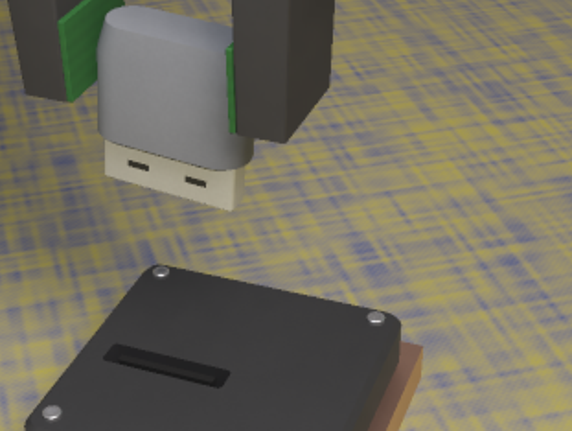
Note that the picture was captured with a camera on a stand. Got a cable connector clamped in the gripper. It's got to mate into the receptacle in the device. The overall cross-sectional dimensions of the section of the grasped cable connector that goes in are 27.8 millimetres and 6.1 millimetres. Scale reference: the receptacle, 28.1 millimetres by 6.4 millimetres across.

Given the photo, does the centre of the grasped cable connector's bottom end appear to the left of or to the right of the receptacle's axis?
Right
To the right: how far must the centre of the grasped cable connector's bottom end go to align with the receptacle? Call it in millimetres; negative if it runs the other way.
-3.6
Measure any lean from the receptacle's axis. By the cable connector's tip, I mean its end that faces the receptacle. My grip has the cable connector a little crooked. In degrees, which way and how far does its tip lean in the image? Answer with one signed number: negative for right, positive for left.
4°
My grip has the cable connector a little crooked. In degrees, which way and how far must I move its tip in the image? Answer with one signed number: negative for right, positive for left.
-4°
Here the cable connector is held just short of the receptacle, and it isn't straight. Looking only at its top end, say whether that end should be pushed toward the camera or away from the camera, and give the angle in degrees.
Away from the camera, 2°
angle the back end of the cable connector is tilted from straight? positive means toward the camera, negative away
+2°
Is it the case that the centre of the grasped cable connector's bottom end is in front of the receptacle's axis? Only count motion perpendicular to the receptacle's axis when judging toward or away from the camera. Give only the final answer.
Yes
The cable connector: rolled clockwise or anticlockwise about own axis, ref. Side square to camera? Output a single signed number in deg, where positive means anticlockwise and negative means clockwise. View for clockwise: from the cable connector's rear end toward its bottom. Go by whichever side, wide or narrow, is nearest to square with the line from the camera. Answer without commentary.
-25
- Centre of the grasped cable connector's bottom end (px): [173, 186]
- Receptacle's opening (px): [166, 365]
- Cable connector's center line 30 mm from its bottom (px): [177, 46]
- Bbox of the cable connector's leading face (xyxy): [102, 161, 244, 212]
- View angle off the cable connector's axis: 58 degrees
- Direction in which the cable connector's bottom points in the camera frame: [-0.03, 0.82, 0.57]
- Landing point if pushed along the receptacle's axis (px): [183, 368]
